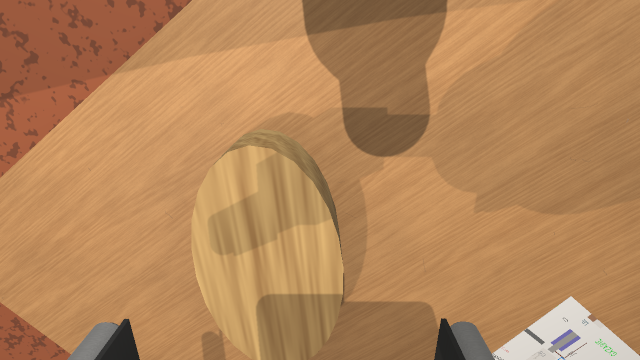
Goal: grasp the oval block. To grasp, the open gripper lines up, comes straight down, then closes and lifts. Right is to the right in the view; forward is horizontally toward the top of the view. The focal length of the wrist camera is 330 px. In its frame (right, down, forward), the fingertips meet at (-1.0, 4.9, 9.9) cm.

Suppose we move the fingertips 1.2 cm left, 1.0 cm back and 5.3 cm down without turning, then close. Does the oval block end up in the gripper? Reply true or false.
true

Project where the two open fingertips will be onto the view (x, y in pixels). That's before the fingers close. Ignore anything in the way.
(173, 263) and (369, 262)

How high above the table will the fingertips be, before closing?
2.1 cm
